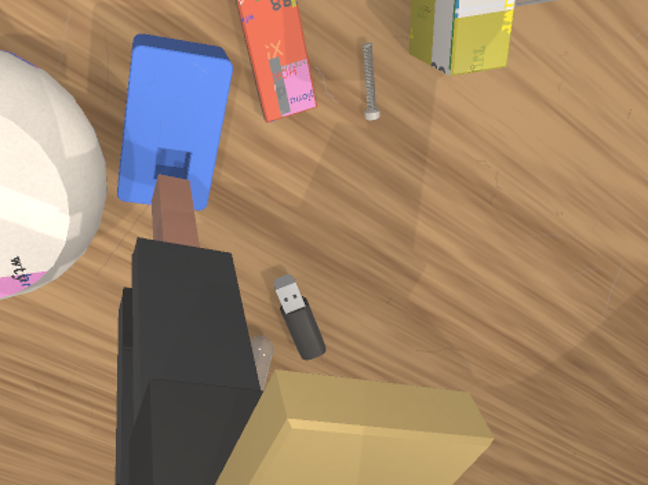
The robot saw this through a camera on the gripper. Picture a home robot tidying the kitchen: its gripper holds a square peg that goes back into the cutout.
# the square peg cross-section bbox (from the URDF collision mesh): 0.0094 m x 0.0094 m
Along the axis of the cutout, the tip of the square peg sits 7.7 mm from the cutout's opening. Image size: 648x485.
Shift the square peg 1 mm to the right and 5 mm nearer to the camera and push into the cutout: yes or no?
No. Tilt the square peg's tail end 9° nearer to the camera, pivoting on its tip. Roll it 5° anticlockwise, as seen from its tail end. Then make that move, and guide it straight in.
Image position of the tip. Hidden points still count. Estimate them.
(170,190)
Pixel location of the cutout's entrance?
(172,166)
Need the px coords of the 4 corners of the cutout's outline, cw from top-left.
(158,148), (191,153), (185,183), (154,179)
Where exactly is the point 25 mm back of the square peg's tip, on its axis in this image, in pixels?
(175,240)
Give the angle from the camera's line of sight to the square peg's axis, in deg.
32°
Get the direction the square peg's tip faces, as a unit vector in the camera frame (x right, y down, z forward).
[-0.10, -0.64, 0.76]
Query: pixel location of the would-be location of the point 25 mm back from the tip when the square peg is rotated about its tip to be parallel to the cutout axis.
(173,228)
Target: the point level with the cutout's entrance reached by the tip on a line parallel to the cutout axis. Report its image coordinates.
(169,180)
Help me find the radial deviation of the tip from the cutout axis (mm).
5 mm
